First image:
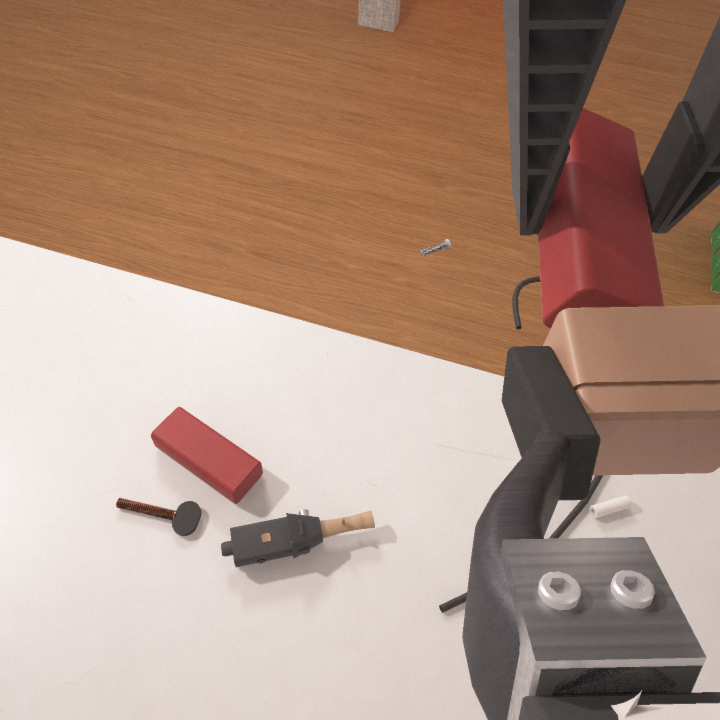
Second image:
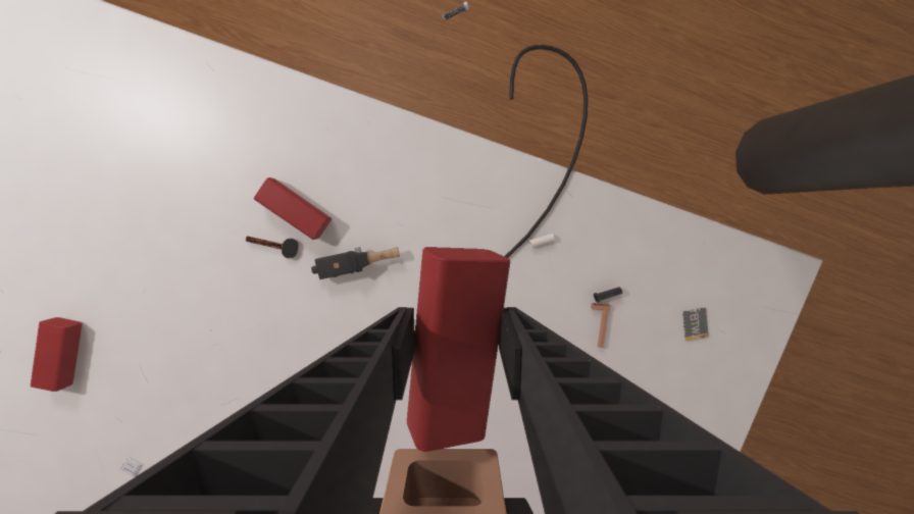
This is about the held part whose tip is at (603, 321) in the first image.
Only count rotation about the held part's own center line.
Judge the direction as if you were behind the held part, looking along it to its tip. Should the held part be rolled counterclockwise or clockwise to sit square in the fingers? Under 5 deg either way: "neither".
Clockwise

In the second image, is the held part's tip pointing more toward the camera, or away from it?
Away

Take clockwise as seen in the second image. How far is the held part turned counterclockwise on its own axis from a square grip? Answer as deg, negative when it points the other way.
22

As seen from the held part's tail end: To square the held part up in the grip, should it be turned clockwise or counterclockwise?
Clockwise
